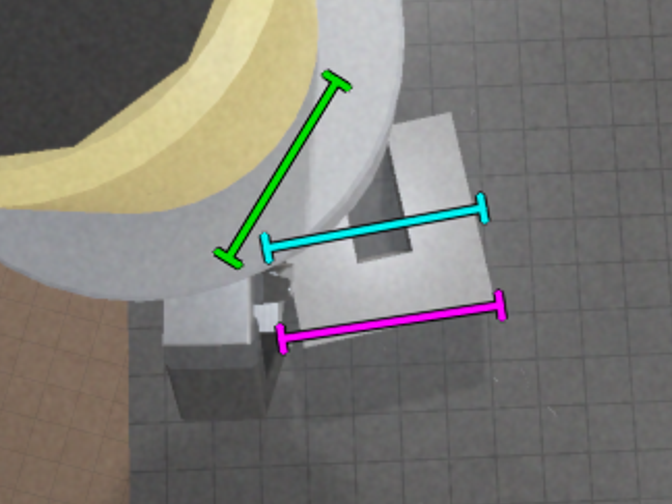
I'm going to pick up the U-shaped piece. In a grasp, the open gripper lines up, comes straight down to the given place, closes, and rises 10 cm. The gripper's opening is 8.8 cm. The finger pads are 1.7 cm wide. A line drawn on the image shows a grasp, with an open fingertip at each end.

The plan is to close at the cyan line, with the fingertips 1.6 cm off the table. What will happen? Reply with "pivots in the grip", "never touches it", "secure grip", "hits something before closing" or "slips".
secure grip
